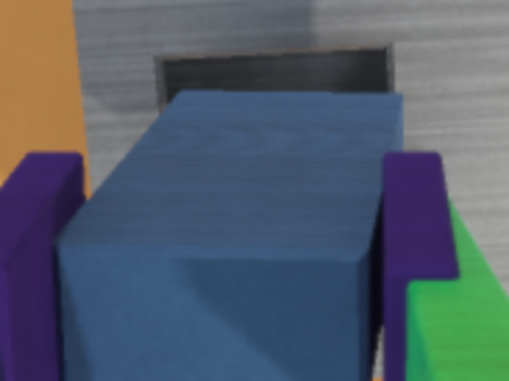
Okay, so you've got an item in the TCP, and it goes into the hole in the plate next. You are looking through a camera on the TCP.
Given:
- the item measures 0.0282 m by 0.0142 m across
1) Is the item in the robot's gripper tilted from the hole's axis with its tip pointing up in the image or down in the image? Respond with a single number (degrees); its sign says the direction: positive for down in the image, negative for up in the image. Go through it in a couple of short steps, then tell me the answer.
Tip at [293, 145]
50 mm back along its center line: [239, 261]
If it were straight, that would be at [284, 268]
The difference has a component of 7.7 px up in the image
At about 9.55 px/mm, that's 7.7 / 9.55 = 0.8 mm
Its tail end leans asin(0.8 / 50) = 1° that way, so its tip points down in the image
=> 1
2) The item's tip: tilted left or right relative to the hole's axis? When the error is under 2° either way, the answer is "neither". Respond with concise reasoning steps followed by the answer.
Tip at [293, 145]
50 mm back along its center line: [239, 261]
If it were straight, that would be at [284, 268]
The difference has a component of 44.9 px left
At about 10.06 px/mm, that's 44.9 / 10.06 = 4.5 mm
Its tail end leans asin(4.5 / 50) = 5° that way, so its tip points right
=> right
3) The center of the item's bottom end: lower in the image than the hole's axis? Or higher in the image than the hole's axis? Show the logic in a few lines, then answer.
Tip at [293, 145], hole at [277, 113]
Gap along the axis ≈ 10.3 mm
Pushed straight in, it lands at [294, 126]
Its miss has a component of 12.4 px down in the image
Scale that way ≈ 7.33 px/mm
Offset = 12.4 / 7.33 = 1.7 mm
=> lower
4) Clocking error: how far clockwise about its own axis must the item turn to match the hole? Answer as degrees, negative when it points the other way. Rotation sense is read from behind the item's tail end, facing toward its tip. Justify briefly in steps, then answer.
Across its tip, its midline runs from [190, 143] to [396, 146]
Matched to the hole, that would run from [190, 148] to [396, 141]
So it's rolled about 3° clockwise
=> -3
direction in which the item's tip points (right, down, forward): [0.06, -0.27, 0.96]
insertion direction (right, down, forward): [-0.03, -0.29, 0.96]
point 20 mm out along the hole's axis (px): [273, 151]
